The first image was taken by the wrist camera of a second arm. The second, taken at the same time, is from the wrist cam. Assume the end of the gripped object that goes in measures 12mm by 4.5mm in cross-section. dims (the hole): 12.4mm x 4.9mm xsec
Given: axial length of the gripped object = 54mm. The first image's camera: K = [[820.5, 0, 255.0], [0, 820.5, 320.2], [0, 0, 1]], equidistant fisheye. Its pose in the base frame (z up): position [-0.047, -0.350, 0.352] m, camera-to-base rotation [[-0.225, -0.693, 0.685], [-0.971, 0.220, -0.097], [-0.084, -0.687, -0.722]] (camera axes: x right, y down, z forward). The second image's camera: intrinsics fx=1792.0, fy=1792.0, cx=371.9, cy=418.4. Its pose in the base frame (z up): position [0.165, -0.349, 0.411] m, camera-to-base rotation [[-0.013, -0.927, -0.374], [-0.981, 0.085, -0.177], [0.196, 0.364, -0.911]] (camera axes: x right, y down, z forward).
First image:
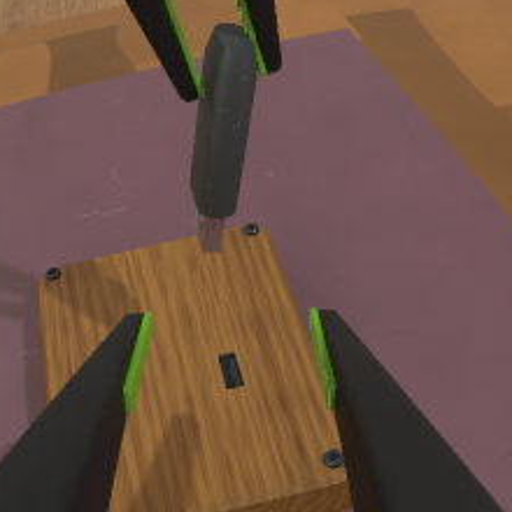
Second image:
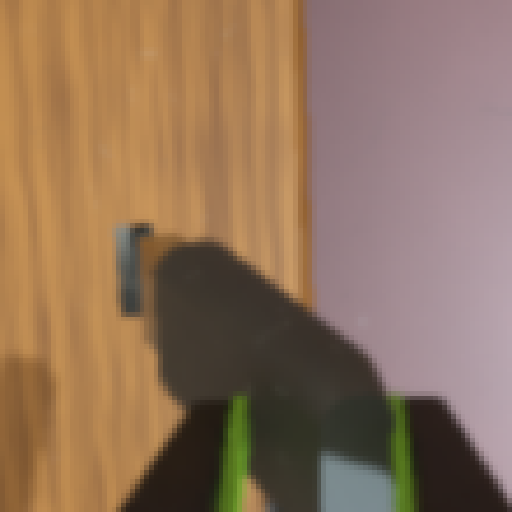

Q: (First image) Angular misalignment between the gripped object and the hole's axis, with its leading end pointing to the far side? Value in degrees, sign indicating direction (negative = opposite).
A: -1
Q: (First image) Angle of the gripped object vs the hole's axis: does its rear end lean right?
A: yes
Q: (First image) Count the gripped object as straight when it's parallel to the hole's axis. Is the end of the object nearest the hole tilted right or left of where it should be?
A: left
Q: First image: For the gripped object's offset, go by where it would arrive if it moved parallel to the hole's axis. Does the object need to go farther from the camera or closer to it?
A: Closer to the camera, by 10 mm.
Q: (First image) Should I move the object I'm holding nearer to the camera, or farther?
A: I should move it nearer.
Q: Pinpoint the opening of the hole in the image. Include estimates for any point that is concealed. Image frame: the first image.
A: (230, 370)
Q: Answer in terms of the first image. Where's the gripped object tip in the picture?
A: (207, 237)
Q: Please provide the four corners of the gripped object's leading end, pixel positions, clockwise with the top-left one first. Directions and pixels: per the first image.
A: (193, 222), (211, 222), (220, 252), (202, 253)
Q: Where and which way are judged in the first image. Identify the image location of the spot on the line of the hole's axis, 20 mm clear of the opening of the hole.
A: (222, 319)
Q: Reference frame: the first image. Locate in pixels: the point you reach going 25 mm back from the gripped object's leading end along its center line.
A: (218, 150)
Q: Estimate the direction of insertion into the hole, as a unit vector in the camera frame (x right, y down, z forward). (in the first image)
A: [0.08, 0.69, 0.72]
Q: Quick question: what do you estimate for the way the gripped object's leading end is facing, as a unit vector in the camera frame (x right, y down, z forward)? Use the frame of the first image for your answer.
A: [-0.14, 0.71, 0.69]
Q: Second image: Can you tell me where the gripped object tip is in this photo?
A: (160, 287)
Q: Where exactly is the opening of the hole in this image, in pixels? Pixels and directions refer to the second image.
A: (136, 270)
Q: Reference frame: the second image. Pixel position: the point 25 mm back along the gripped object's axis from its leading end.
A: (240, 359)
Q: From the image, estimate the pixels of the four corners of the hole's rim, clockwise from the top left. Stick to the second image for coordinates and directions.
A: (114, 226), (152, 223), (158, 314), (120, 317)
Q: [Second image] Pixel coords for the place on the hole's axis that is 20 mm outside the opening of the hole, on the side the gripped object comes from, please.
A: (149, 318)
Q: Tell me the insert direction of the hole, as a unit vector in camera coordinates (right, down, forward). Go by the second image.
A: [-0.20, -0.36, 0.91]
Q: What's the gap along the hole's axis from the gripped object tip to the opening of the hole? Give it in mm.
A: 39 mm
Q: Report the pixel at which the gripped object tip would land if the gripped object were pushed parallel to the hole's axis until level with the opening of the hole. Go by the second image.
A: (133, 198)
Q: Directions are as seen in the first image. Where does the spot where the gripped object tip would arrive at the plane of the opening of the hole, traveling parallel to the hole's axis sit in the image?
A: (224, 344)
